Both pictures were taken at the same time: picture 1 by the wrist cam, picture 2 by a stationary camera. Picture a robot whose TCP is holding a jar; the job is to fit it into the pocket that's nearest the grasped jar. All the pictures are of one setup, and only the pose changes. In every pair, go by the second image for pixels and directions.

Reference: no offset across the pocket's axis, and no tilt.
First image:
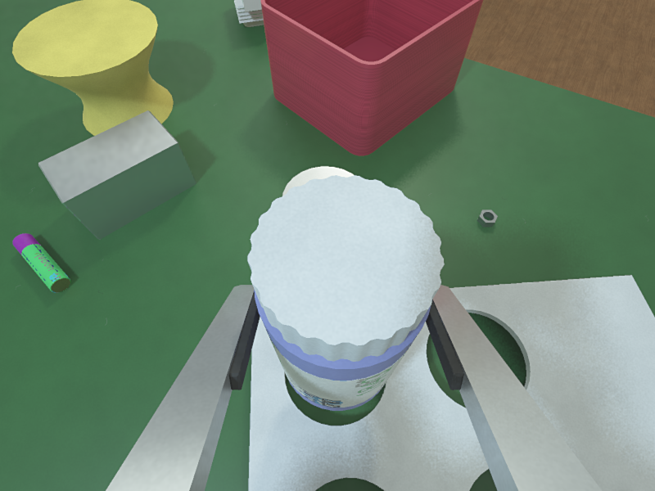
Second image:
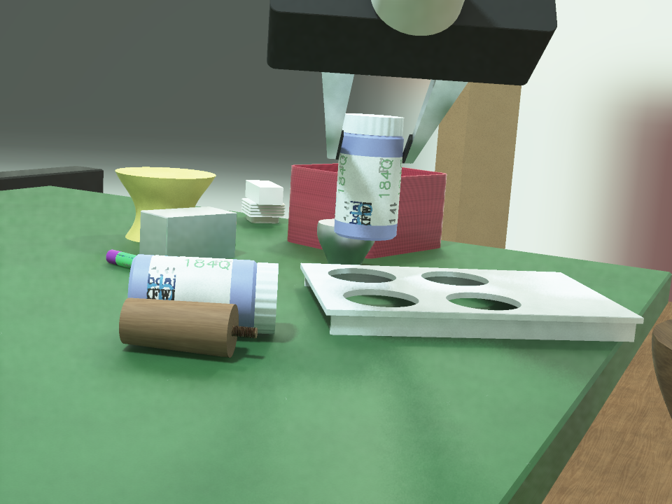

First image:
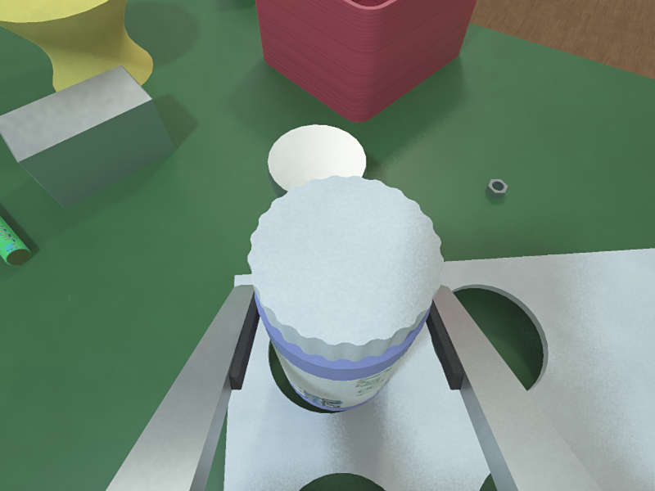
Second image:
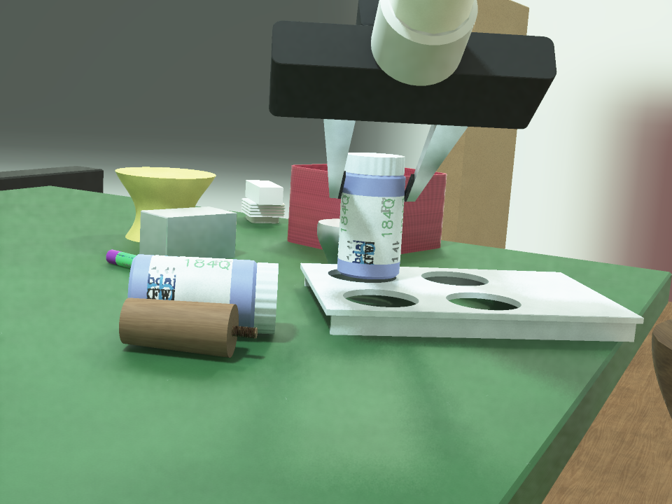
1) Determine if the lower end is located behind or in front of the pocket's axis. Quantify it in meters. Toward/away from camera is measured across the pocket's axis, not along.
0.0014 m in front
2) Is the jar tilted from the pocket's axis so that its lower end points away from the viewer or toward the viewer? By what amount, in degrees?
1° toward
